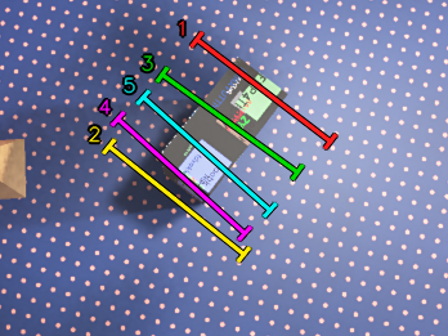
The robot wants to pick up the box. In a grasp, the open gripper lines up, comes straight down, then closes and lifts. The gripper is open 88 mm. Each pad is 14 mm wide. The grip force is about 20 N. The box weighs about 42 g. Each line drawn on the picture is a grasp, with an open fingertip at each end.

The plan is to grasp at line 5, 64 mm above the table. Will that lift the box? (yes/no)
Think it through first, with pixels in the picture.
Open fingertips: (143, 97) and (269, 210)
Way in: clear.
The fingers overlap it by 23 mm from their tips.
Width at the pads: 30 mm
Once gripped, the pads press on it head-on.
Weight: about 42 g
Center of mass: (218, 138), 14 mm horizontally from the middle of where it's gripped
The pads can hold that.
Answer: yes
